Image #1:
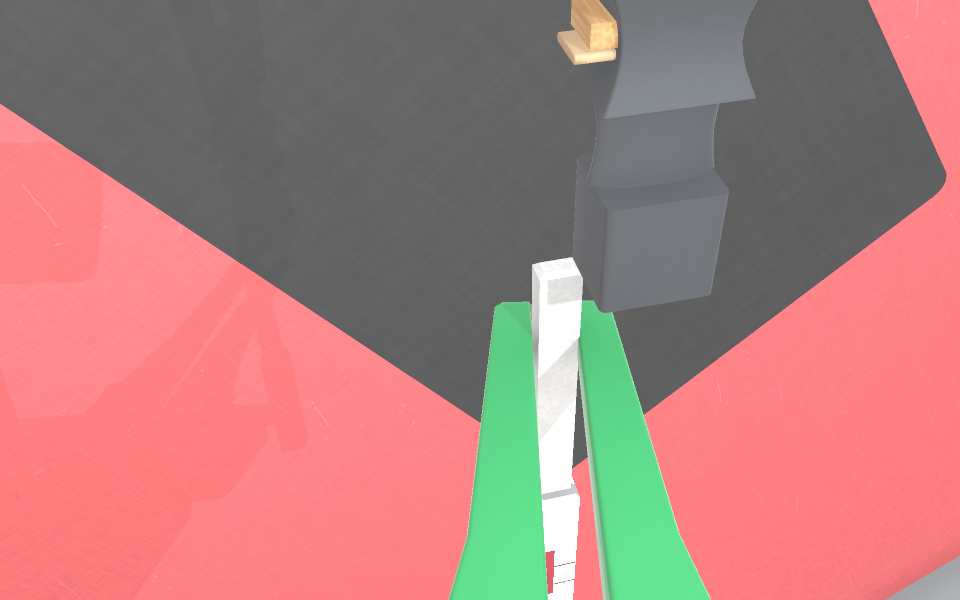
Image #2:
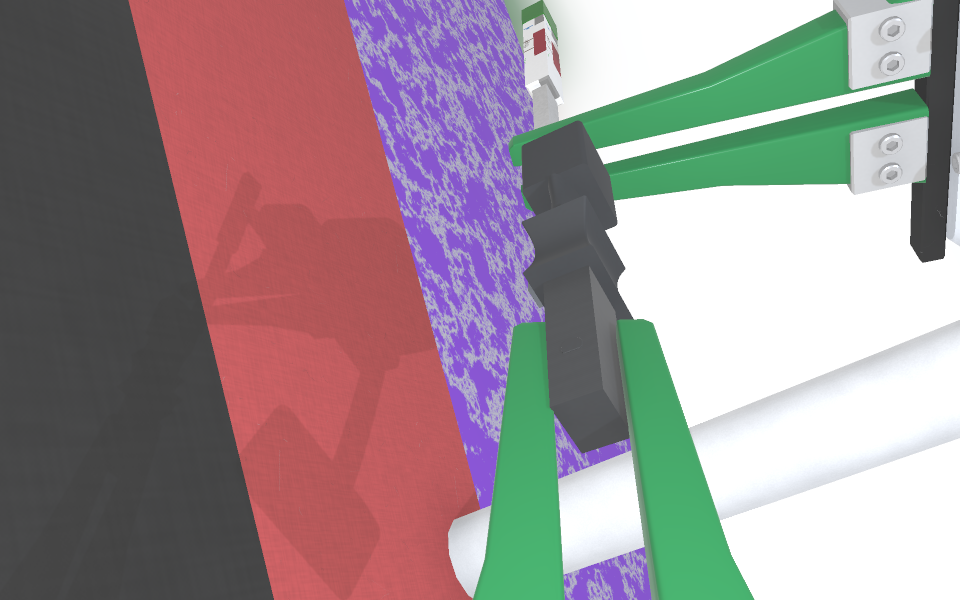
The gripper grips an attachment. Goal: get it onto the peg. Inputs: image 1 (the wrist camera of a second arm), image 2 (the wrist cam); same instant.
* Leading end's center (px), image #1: (639, 275)
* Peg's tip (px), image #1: (557, 264)
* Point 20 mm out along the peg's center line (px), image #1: (561, 151)
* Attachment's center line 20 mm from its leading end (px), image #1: (652, 157)
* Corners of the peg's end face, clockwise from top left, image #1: (539, 262), (571, 257), (576, 267), (543, 272)
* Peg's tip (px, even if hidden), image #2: (552, 205)
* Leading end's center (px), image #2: (566, 162)
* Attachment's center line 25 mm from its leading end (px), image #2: (572, 229)
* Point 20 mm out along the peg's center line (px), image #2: (556, 258)
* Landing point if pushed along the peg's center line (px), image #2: (565, 157)
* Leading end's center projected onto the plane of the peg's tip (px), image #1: (638, 286)
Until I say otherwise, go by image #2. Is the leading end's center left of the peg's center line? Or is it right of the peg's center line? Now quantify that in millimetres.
4 mm right
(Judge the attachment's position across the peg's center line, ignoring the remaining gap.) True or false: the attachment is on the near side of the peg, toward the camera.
True
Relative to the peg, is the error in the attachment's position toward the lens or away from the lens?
Toward the lens
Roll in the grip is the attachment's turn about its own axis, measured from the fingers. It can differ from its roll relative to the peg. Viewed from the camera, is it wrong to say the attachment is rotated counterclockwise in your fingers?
No
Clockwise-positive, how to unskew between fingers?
+25°
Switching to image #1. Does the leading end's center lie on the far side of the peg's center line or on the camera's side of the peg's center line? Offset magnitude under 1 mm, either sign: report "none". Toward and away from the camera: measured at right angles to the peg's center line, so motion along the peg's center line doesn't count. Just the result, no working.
Camera's side
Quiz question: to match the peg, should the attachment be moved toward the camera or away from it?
Away from it
